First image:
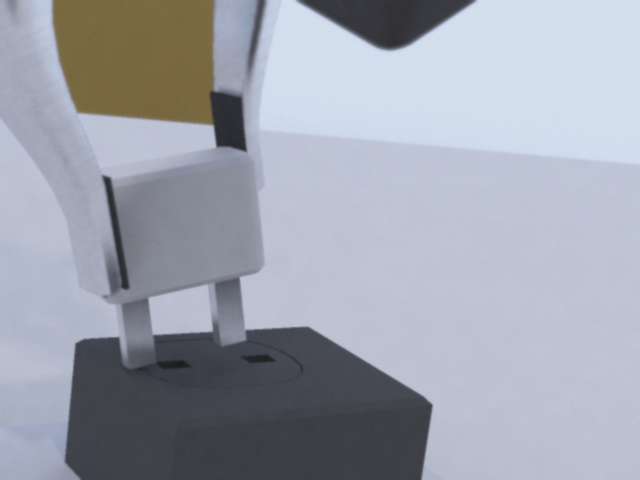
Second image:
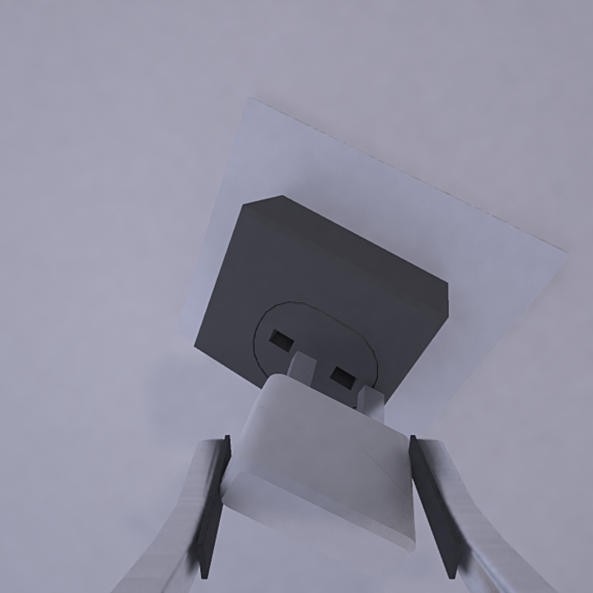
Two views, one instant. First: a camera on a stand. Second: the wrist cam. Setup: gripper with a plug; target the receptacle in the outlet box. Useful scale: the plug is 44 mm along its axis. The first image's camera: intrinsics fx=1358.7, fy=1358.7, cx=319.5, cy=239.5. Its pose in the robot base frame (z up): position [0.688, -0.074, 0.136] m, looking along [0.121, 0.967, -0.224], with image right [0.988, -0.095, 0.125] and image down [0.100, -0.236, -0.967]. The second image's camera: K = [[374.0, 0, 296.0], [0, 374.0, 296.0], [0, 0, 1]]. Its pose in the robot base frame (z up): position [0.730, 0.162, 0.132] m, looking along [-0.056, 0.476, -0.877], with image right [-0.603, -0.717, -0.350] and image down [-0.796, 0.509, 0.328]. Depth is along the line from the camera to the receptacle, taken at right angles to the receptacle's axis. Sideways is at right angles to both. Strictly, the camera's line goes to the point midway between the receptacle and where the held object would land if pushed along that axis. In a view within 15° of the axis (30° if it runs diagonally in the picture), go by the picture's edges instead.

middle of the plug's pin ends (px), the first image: (185, 354)
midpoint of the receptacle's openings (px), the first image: (216, 361)
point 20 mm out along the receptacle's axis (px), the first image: (226, 277)
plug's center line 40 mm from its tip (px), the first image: (165, 180)
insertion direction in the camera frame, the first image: [-0.13, 0.97, 0.22]
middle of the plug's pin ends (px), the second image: (338, 375)
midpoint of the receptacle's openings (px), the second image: (312, 359)
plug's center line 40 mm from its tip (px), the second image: (315, 507)
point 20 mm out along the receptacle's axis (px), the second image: (287, 396)
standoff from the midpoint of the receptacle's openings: 3 mm
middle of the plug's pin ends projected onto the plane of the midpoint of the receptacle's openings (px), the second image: (340, 370)
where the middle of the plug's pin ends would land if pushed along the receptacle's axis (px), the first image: (184, 366)

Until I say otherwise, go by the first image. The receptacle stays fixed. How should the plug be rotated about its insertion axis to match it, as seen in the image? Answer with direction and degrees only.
counterclockwise 3.1 degrees

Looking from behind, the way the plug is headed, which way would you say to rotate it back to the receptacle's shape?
Counterclockwise.

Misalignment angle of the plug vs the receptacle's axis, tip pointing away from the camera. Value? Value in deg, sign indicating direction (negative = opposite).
1.2

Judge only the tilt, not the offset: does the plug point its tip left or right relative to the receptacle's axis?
right

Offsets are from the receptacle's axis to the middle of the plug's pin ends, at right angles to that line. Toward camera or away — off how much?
6 mm toward the camera.

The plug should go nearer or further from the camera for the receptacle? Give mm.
Further, 6 mm.

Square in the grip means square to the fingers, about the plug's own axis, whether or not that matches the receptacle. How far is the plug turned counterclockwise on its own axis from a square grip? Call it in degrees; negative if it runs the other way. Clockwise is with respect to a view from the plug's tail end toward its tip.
-24.6
